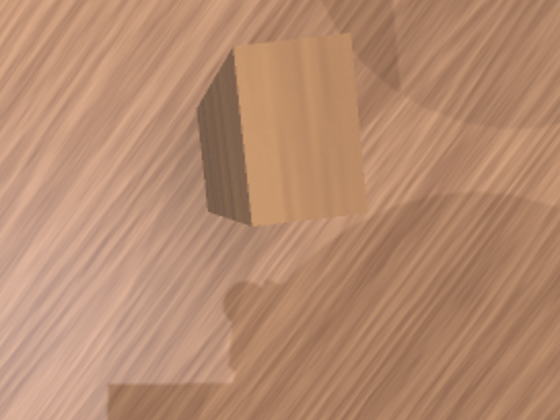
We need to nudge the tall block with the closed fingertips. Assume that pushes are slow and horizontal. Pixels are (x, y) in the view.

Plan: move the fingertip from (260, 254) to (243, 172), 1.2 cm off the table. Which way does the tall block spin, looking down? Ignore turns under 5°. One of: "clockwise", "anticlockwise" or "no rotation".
no rotation
